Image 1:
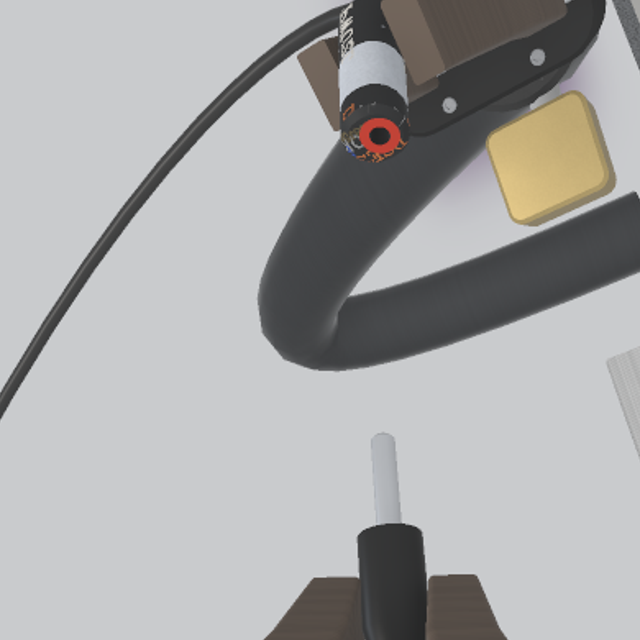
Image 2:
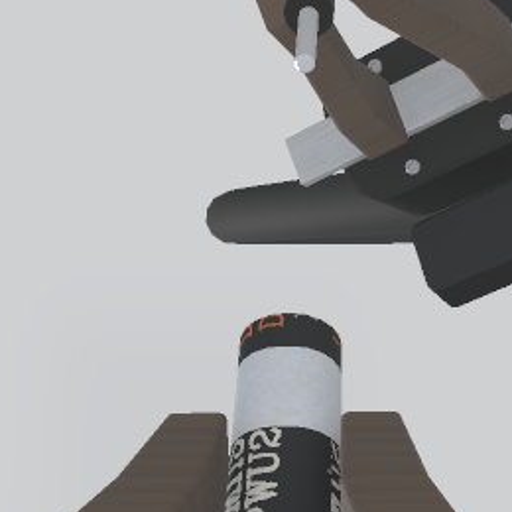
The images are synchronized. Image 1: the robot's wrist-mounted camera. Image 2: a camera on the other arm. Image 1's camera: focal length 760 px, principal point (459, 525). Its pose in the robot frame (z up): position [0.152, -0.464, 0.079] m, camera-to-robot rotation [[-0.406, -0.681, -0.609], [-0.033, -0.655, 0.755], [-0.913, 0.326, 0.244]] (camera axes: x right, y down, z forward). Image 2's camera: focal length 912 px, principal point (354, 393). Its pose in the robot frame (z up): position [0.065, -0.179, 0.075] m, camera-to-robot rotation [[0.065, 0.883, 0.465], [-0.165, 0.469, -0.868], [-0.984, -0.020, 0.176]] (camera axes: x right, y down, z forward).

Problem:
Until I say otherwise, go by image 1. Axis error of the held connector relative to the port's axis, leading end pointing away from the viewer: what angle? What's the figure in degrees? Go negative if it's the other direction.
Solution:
0
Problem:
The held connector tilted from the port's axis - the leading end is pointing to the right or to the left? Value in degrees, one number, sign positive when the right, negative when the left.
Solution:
-2
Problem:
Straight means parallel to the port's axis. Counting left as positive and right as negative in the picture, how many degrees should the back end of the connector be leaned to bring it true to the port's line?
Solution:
2°
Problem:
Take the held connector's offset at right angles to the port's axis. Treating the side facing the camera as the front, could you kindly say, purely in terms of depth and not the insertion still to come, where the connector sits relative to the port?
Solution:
In front of it
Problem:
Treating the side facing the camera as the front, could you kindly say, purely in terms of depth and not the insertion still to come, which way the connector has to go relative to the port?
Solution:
Toward the back
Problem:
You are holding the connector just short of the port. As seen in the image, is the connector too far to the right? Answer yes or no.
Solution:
No
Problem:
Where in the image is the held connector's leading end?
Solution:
(382, 437)
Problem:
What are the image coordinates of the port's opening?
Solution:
(379, 136)
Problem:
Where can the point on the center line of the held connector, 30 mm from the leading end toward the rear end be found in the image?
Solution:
(395, 609)
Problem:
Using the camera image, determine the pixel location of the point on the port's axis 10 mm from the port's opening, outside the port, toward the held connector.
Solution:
(381, 171)
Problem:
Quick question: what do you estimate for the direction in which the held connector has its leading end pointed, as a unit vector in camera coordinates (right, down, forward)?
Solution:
[-0.10, -0.91, 0.39]
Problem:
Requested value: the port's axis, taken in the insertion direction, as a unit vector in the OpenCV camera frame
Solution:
[-0.08, -0.92, 0.39]
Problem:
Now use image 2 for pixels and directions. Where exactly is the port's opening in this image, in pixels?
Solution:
(299, 339)
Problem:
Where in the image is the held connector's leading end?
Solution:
(304, 65)
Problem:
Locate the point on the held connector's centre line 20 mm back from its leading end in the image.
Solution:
(309, 8)
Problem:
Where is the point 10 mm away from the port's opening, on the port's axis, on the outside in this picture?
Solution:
(301, 288)
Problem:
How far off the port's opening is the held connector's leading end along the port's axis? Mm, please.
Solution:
71.6 mm
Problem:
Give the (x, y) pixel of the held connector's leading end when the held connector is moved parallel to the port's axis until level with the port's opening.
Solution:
(292, 349)
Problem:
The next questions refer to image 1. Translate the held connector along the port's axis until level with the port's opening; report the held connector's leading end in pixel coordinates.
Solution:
(369, 130)
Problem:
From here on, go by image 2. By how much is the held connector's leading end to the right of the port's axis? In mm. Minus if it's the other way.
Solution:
-0.8
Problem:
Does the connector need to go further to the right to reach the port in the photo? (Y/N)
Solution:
Y
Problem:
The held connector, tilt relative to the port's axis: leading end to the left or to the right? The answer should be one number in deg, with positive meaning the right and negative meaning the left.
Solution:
-1
